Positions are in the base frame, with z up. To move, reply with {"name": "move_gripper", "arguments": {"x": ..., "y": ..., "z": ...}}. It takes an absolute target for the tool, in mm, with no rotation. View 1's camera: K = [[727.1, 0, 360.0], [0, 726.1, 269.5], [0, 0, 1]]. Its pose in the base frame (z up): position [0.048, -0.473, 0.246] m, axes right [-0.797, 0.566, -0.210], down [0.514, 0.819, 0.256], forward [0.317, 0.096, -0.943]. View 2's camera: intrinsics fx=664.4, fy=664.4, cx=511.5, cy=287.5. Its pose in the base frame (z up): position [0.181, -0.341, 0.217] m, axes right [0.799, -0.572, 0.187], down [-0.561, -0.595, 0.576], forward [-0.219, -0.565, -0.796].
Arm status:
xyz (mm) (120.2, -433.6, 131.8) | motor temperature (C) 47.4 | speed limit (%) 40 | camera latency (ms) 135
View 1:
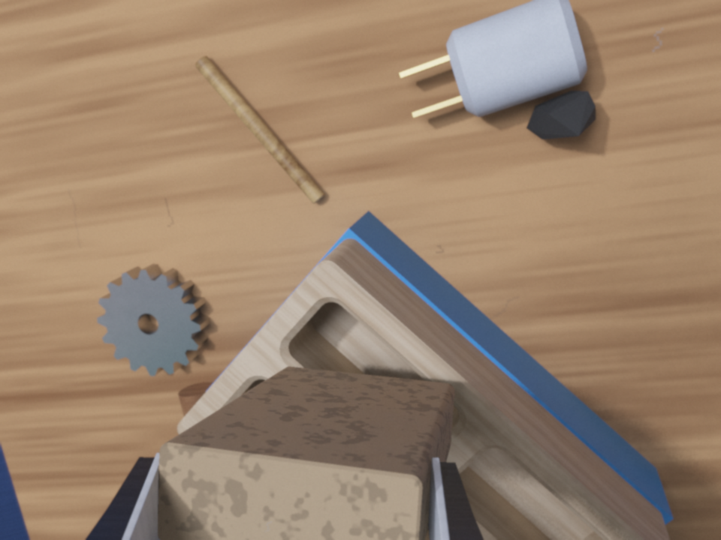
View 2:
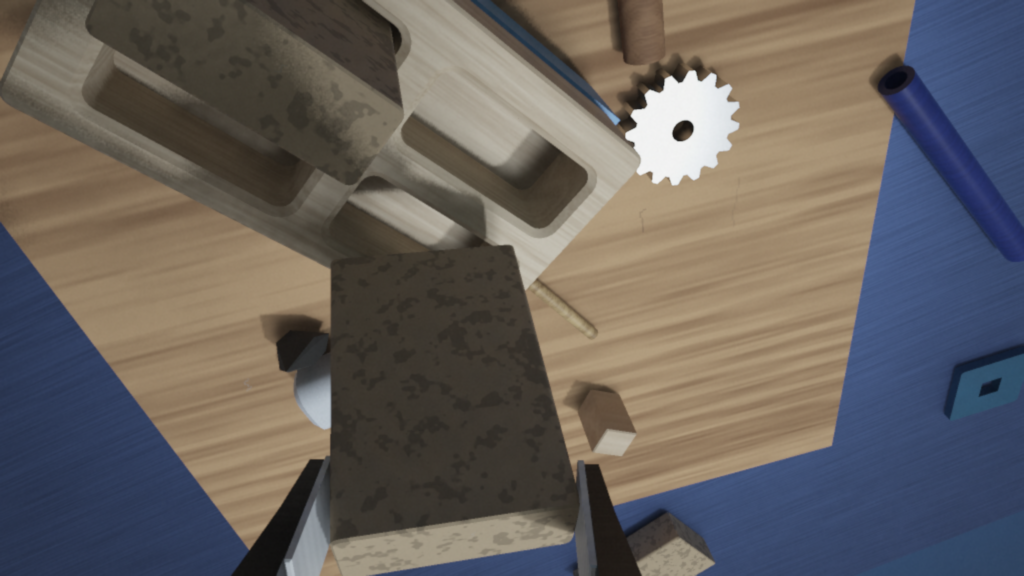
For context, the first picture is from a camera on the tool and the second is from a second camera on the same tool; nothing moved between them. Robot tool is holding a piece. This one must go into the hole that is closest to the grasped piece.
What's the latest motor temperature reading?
47.4 C

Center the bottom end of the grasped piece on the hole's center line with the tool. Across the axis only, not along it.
{"name": "move_gripper", "arguments": {"x": 120.5, "y": -434.8, "z": 131.8}}

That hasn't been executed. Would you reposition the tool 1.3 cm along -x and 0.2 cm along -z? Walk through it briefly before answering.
Now at (120.2, -433.6, 131.8)
Move by (-13.0, 0.0, -2.0)
x: 120.2 - 13.0 = 107.2
y: -433.6 + 0.0 = -433.6
z: 131.8 - 2.0 = 129.8
=> {"name": "move_gripper", "arguments": {"x": 107.2, "y": -433.6, "z": 129.8}}
